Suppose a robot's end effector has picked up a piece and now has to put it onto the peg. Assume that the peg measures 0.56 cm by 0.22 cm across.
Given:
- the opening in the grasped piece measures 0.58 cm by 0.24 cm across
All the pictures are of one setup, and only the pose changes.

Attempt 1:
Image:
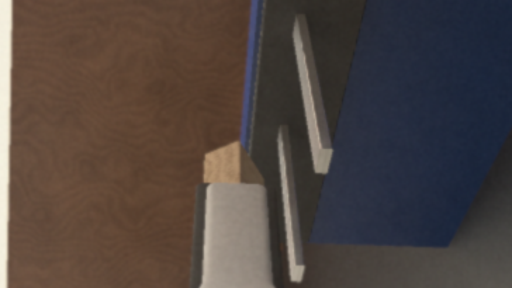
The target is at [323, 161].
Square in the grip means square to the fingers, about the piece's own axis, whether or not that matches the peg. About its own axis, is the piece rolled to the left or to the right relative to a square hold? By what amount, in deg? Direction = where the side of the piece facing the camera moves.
Left, 30 degrees
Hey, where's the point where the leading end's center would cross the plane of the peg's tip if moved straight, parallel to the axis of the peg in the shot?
[235, 165]
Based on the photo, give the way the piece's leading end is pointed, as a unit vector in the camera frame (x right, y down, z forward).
[0.00, -0.74, 0.68]
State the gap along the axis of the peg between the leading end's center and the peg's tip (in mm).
0.6 mm

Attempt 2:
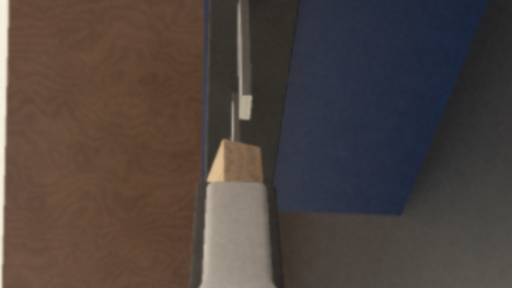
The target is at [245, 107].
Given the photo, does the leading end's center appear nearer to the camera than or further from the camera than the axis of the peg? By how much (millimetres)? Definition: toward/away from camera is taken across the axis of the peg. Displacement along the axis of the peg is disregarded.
Nearer, 0.1 mm
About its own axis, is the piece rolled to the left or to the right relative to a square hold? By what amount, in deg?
Right, 15 degrees
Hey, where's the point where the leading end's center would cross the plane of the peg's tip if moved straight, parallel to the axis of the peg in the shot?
[233, 106]
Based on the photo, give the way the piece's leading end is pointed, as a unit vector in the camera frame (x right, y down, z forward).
[-0.02, -0.76, 0.65]
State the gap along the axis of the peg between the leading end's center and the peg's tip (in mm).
17.7 mm

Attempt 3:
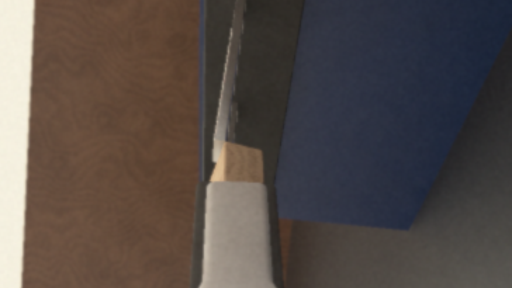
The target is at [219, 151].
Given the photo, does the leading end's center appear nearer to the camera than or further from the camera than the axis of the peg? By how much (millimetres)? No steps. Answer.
Nearer, 0.7 mm
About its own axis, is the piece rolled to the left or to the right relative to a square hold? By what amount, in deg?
Right, 14 degrees
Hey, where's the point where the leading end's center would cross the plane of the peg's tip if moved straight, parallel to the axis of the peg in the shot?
[237, 151]
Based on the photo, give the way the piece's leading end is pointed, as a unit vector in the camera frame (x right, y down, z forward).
[0.00, -0.74, 0.68]
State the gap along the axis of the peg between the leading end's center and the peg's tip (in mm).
4.1 mm

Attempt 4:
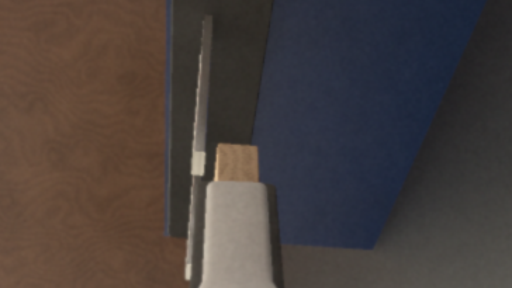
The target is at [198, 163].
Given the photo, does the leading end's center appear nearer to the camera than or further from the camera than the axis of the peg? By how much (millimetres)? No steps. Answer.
Nearer, 1.0 mm
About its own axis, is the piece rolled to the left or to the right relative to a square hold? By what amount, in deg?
Right, 2 degrees
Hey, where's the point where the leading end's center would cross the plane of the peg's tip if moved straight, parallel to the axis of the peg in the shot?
[235, 161]
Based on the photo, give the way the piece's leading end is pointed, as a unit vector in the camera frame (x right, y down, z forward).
[0.00, -0.74, 0.68]
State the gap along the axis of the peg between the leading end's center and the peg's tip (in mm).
1.6 mm

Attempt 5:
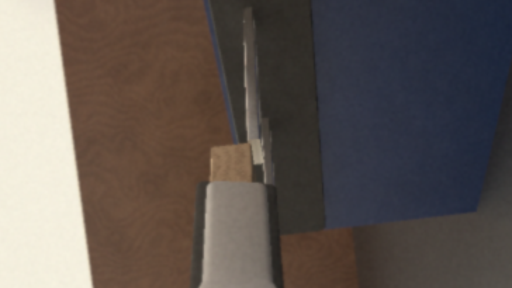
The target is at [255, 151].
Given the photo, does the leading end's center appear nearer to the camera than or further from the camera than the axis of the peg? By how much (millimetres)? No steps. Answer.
Further, 1.5 mm
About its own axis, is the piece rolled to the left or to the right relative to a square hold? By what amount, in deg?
Left, 11 degrees
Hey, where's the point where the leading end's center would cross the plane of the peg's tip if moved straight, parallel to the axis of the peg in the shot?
[235, 159]
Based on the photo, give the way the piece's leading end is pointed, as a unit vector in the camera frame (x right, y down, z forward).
[0.00, -0.74, 0.68]
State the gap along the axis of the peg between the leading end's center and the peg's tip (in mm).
2.1 mm

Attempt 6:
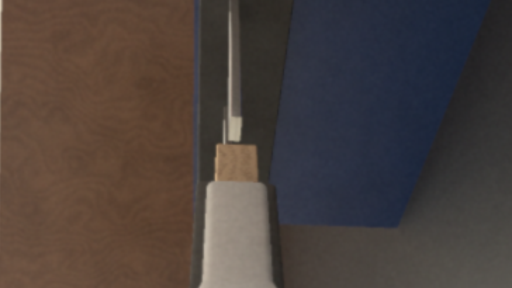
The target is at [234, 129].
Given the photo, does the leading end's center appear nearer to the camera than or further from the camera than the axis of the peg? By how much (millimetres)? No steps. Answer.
0.0 mm
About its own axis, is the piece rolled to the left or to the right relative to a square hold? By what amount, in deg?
0 degrees
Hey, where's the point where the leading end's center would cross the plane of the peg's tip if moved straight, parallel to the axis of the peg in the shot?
[234, 129]
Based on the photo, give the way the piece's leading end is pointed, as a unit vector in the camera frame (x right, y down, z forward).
[0.00, -0.74, 0.68]
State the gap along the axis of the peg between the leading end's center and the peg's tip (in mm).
11.1 mm

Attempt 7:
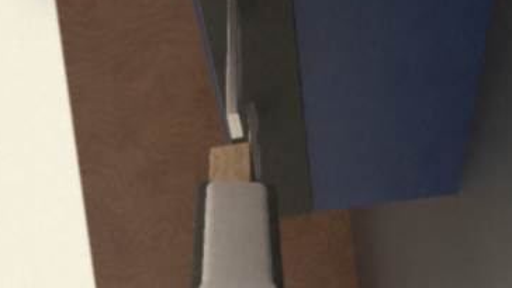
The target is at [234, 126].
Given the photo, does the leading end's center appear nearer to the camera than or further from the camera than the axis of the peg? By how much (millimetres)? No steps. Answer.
0.0 mm
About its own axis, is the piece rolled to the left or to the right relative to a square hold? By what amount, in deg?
Left, 13 degrees
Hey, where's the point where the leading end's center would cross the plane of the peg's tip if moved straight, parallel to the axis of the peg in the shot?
[234, 126]
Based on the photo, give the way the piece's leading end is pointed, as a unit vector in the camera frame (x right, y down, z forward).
[0.00, -0.74, 0.68]
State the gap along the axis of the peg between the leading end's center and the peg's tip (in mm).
12.2 mm

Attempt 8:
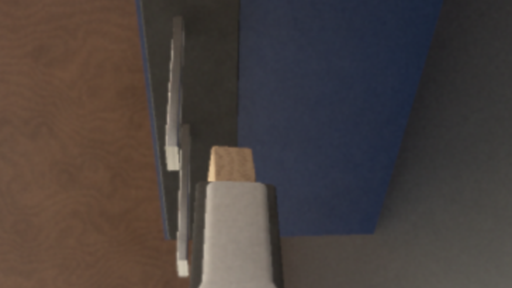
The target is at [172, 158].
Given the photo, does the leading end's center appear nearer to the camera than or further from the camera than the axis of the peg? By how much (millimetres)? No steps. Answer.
Nearer, 1.1 mm
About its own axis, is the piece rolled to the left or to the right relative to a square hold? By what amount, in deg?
Right, 4 degrees
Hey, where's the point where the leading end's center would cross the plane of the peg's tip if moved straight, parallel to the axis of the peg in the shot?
[227, 154]
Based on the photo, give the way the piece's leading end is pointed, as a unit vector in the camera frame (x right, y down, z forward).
[-0.06, -0.72, 0.70]
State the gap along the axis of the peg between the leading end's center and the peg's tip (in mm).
4.3 mm
